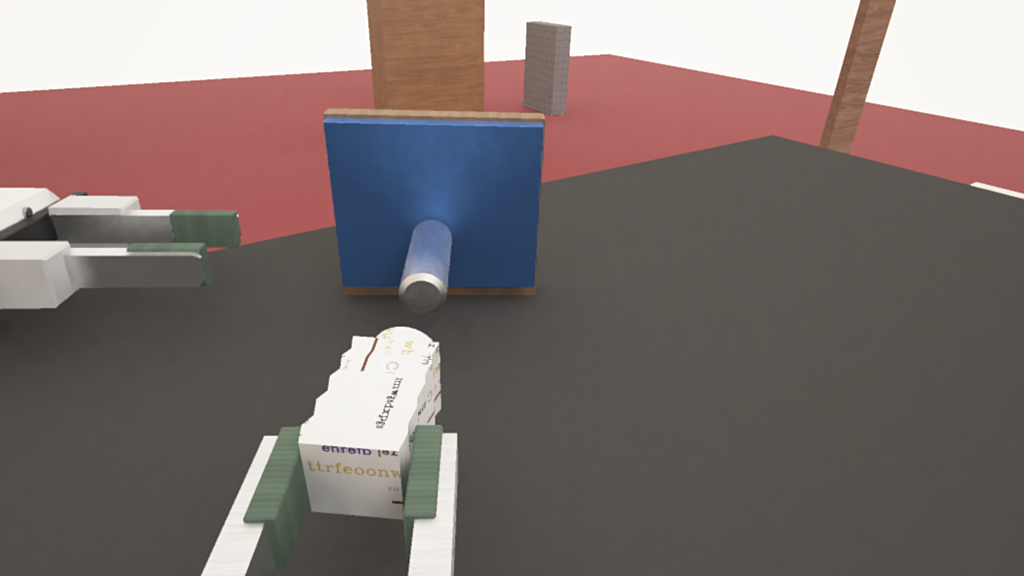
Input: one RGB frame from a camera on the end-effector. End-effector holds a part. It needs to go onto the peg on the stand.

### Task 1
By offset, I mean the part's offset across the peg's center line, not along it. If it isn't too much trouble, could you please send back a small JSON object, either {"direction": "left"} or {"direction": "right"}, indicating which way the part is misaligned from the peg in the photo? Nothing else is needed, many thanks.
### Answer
{"direction": "left"}

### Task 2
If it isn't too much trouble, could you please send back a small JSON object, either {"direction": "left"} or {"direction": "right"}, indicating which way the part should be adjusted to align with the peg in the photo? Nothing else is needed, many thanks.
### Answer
{"direction": "right"}

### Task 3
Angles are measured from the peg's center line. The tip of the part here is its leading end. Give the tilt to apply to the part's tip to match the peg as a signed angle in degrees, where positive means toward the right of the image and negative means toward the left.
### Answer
-8°

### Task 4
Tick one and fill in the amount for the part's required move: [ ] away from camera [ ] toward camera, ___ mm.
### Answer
Away from camera, 0.8 mm

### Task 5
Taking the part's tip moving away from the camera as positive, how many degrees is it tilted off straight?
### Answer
-2°

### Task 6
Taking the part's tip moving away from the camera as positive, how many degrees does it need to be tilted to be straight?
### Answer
2°

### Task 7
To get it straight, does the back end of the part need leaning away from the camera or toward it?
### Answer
Toward the camera
